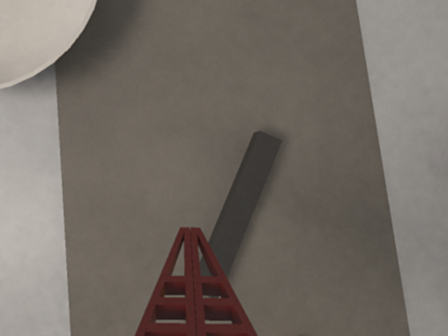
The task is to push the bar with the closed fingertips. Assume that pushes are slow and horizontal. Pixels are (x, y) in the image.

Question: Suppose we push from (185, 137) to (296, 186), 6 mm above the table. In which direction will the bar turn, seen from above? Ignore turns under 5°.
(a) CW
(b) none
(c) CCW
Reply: a
